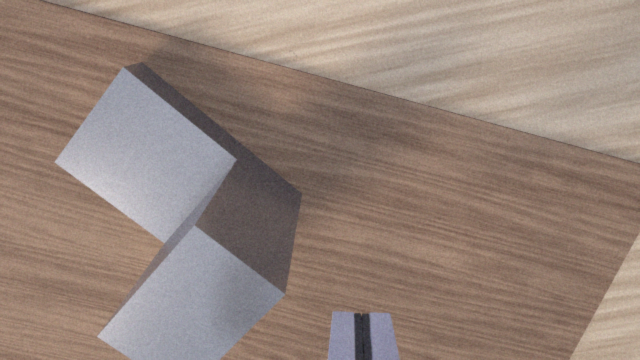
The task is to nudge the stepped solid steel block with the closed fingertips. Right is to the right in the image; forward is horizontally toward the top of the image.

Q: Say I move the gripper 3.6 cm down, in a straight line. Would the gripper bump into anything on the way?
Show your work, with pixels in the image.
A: Path of the gripper's tip: (360, 324) to (354, 259)
Height above the table: 5.2 cm to 1.5 cm
Nothing is in the way.
Answer: No

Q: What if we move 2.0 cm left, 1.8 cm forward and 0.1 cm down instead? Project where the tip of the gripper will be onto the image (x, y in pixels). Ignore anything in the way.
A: (285, 264)

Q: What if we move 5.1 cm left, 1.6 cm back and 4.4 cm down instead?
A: (216, 285)

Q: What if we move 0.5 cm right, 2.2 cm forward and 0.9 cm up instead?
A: (385, 271)

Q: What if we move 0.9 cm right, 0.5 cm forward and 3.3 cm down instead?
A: (383, 253)
